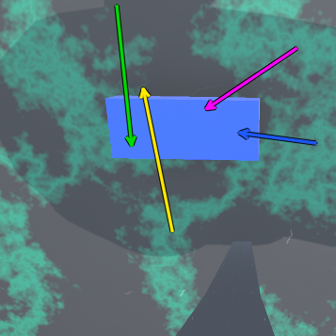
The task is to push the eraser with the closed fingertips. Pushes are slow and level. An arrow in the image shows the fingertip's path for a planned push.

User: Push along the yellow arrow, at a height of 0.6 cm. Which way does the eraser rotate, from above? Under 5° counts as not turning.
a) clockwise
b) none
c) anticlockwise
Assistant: a
